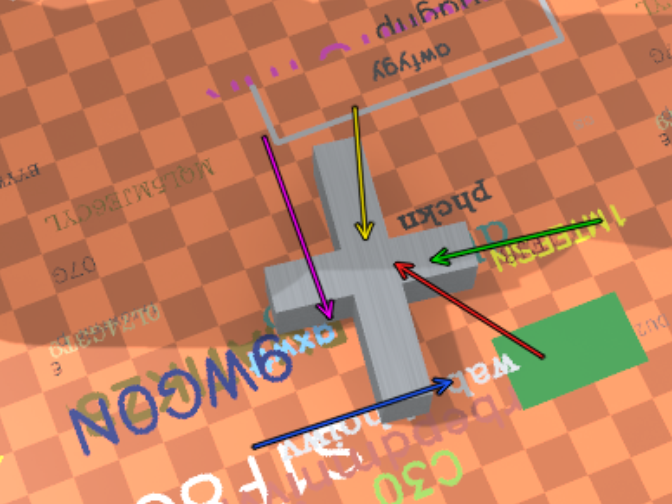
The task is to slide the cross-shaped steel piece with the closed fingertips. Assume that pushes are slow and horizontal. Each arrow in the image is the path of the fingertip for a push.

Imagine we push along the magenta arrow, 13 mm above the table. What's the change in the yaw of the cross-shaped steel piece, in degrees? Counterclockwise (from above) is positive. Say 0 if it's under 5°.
30
